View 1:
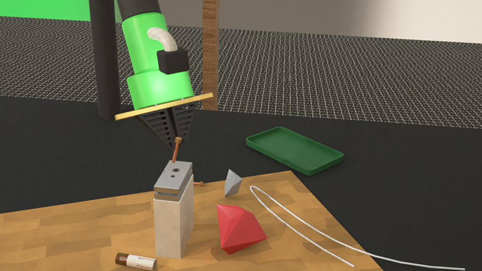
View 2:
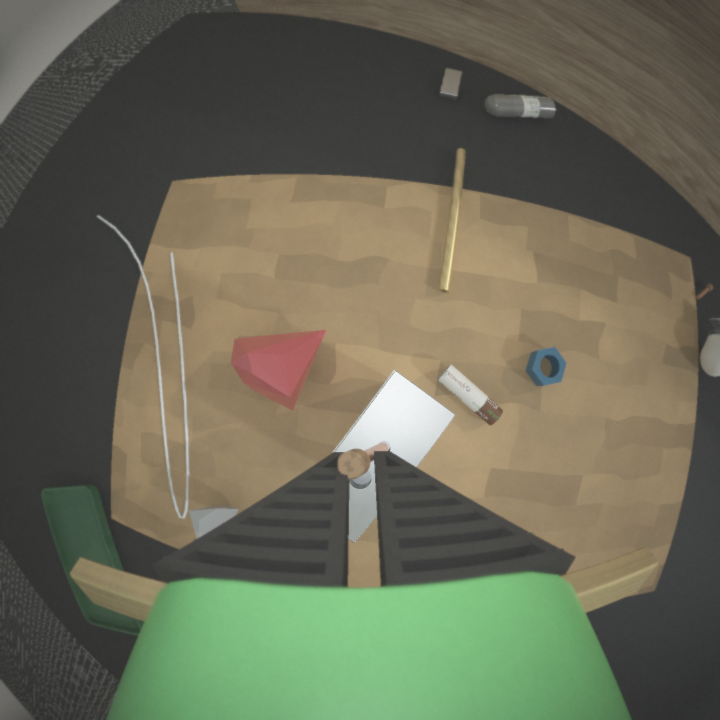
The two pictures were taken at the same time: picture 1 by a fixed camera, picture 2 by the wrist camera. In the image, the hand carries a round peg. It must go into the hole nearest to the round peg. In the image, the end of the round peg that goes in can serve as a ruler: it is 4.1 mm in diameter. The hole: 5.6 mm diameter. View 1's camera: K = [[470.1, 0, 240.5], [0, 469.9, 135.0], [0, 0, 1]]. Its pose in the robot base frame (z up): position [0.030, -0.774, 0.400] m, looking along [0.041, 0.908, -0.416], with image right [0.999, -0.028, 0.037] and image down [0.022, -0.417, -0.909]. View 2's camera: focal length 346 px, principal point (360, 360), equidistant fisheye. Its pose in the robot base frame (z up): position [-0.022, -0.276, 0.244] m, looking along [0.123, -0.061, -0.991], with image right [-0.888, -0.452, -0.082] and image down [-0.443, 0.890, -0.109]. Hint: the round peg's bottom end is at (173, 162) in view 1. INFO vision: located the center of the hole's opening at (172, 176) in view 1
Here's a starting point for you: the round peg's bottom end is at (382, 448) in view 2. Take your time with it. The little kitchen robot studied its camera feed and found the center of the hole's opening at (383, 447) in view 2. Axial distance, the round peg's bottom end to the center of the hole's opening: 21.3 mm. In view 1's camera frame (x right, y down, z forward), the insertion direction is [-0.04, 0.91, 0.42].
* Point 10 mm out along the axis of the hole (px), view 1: (172, 169)
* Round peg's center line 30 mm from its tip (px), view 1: (178, 139)
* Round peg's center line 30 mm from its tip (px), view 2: (353, 463)
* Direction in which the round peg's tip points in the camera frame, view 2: [0.32, 0.10, 0.94]
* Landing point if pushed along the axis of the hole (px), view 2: (383, 440)
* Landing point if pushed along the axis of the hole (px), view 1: (173, 177)
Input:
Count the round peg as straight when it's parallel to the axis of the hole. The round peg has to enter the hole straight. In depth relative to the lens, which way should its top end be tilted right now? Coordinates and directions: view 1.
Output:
Toward the lens
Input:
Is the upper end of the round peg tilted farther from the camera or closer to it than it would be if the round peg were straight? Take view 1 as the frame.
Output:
farther
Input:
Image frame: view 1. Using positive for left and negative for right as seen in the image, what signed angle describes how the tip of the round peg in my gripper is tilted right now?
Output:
13°
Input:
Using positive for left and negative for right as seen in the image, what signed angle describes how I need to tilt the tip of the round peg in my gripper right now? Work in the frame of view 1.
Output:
-13°
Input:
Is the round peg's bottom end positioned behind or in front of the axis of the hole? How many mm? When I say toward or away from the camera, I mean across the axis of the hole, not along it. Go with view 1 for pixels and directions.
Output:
In front, 2.6 mm
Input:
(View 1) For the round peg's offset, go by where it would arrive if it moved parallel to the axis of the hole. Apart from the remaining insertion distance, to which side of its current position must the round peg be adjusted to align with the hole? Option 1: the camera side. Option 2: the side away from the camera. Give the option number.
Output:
2
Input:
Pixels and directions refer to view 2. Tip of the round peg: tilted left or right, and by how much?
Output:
Right by 14°
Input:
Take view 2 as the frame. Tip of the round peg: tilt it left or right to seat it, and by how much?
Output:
Left by 14°
